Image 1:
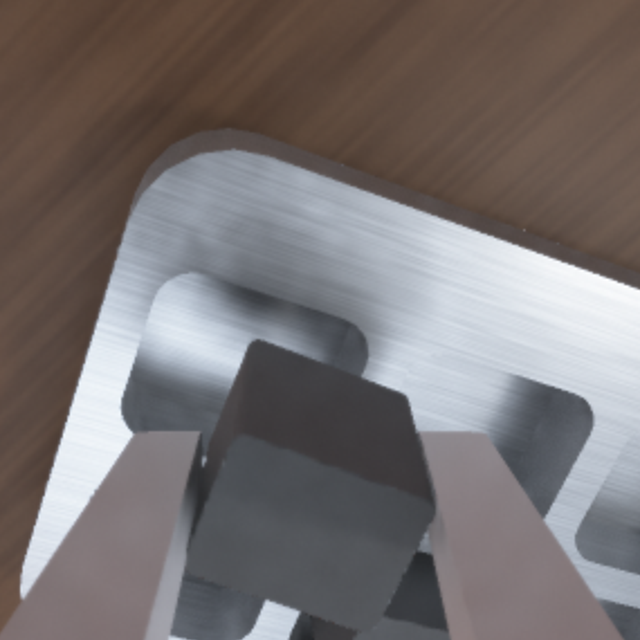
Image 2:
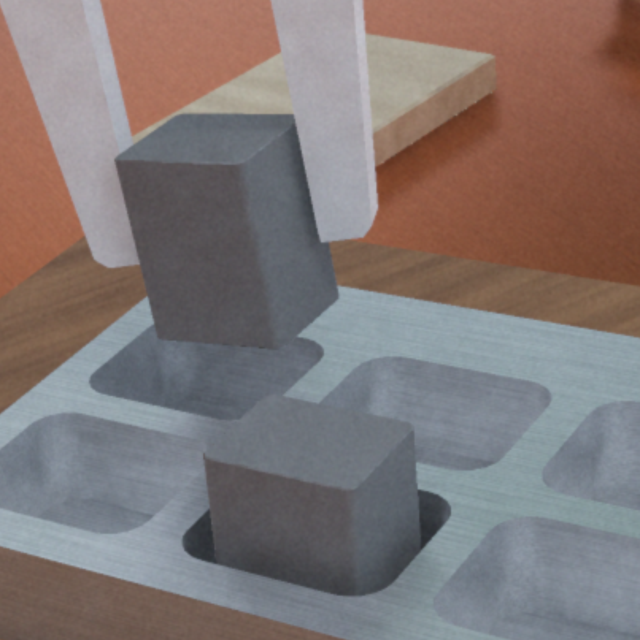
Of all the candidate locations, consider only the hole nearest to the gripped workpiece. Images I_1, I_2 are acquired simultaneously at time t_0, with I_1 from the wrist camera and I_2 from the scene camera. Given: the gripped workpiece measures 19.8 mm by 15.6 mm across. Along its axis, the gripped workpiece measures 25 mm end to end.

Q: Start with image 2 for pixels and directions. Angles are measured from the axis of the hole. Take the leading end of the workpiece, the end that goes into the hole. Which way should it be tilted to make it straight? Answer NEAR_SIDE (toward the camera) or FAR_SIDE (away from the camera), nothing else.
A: FAR_SIDE

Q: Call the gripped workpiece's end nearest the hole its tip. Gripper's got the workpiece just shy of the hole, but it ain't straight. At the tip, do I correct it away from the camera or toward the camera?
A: Away

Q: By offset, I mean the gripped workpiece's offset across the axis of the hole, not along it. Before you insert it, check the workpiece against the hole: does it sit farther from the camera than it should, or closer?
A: Closer

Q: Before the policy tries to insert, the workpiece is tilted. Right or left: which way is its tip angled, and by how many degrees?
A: Right, 5.8 degrees

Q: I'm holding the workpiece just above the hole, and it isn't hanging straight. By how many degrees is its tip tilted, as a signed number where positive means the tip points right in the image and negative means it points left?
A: 5.8°

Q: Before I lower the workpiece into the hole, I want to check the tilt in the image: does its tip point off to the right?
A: Yes

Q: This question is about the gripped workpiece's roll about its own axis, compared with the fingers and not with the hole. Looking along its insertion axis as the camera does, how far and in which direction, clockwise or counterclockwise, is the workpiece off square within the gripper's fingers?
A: It's 22.0° clockwise off square in the fingers.

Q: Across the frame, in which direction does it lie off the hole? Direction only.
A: right

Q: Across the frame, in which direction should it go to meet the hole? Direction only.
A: left
